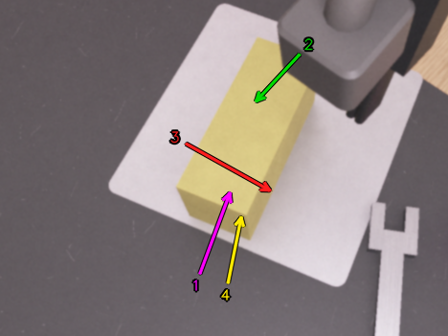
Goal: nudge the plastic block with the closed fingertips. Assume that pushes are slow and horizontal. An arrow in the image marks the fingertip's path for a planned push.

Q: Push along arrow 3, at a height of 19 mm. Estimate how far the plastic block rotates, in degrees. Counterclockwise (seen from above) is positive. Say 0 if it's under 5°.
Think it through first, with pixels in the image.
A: The push goes from (186, 144) to (269, 190).
In the image, it goes mostly right.
The center of mass is at (253, 138). Projected to the push's height, it's at (254, 147).
The push's line passes below the center of mass.
Pushing right, below the center of mass, turns it counterclockwise.
Answer: 45
